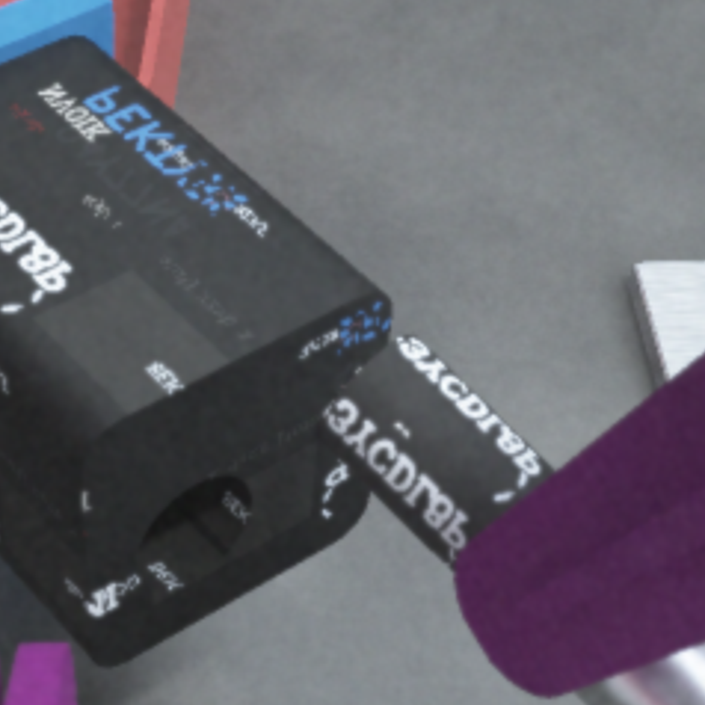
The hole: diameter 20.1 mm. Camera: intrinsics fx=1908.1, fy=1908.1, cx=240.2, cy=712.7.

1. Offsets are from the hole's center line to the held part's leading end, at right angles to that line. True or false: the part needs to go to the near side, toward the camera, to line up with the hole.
False
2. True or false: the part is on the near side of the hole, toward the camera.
True
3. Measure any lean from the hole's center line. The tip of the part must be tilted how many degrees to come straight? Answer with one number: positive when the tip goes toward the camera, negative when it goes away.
-17.7°
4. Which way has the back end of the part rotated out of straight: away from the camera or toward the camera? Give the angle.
Away from the camera, 17.7°
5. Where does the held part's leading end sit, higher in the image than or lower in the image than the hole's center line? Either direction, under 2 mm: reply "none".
higher
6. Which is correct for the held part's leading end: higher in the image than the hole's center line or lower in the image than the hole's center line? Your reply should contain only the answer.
higher
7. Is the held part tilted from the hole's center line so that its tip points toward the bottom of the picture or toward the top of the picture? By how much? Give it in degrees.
up, 1.0°
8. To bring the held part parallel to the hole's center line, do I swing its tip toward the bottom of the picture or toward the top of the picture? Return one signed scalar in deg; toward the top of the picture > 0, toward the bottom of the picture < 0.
-1.0
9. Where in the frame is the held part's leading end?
(364, 385)
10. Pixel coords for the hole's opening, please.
(194, 534)
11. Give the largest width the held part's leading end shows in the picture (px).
142 px
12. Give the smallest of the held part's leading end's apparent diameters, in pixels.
33 px
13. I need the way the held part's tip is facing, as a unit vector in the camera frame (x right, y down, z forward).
[-0.69, -0.71, 0.16]
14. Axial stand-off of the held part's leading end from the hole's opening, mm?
10.0 mm
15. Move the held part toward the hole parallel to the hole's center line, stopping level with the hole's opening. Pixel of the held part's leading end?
(316, 341)
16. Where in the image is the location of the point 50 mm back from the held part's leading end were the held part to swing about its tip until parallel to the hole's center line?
(634, 629)
